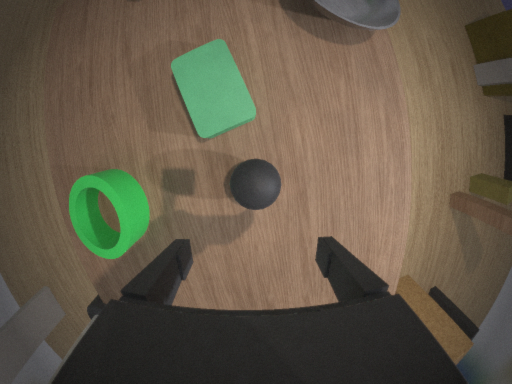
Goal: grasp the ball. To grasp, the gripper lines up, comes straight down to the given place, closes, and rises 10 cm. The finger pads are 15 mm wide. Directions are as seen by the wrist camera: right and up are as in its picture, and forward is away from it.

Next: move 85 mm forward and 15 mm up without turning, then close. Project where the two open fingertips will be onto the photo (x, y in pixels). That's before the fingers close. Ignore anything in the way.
[218, 210] and [290, 208]

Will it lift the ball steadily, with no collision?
No.

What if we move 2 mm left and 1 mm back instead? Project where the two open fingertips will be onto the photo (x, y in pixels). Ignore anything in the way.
[186, 251] and [312, 249]

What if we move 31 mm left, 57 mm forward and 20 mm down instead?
[179, 253] and [258, 254]
